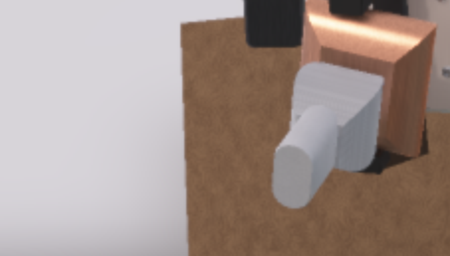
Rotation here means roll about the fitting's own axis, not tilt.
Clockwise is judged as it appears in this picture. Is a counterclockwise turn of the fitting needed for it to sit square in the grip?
yes
